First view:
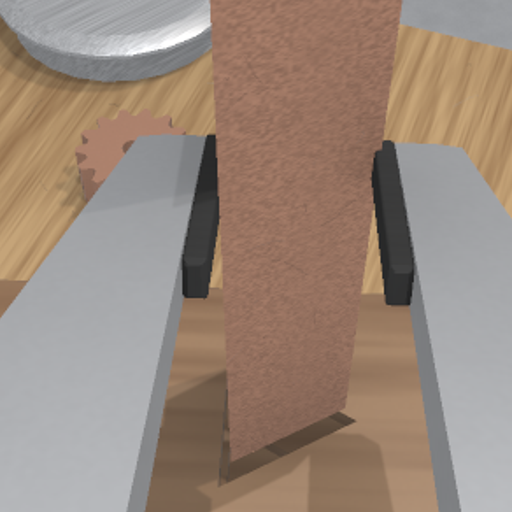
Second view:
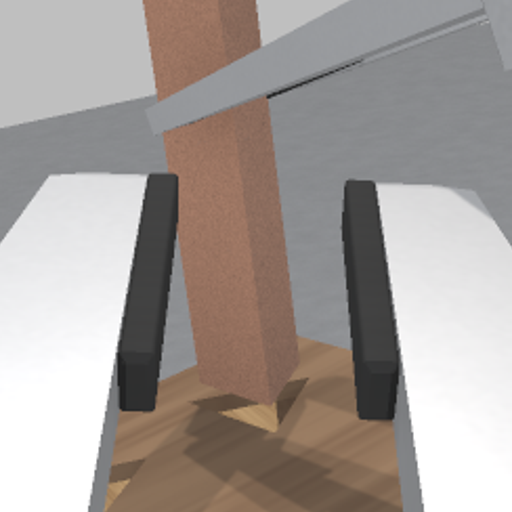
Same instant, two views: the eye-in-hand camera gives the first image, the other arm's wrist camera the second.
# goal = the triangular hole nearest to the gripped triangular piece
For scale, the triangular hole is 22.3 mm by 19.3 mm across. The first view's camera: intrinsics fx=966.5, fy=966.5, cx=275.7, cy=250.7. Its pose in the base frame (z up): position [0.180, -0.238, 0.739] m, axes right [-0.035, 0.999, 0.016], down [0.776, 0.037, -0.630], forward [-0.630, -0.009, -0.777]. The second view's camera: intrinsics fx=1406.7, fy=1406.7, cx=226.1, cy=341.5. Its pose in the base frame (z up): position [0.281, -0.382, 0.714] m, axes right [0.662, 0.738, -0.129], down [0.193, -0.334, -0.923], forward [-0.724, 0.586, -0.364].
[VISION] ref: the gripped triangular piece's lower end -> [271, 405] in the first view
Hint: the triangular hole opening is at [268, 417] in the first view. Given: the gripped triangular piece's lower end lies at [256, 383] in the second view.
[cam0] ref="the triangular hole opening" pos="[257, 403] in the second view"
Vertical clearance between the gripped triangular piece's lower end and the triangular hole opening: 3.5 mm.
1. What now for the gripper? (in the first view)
It's lined up and straight, so guide it straight in.

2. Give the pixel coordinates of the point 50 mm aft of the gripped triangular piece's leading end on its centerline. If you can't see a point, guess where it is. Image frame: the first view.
[277, 156]

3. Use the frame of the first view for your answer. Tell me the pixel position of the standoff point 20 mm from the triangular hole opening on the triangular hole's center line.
[269, 340]

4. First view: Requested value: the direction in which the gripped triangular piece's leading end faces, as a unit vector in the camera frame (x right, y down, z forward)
[-0.02, 0.63, 0.78]

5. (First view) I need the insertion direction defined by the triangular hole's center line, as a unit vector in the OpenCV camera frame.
[-0.02, 0.63, 0.78]

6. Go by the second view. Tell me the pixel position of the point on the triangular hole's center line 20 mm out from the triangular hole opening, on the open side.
[242, 295]

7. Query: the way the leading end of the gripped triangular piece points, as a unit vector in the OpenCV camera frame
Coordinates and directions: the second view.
[0.13, 0.92, 0.36]

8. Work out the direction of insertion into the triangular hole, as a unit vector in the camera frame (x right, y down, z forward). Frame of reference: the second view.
[0.13, 0.92, 0.36]

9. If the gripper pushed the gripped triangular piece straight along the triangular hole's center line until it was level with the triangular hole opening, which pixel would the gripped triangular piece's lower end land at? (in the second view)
[259, 402]

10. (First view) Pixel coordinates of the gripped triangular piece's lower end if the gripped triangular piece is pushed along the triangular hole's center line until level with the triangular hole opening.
[271, 418]
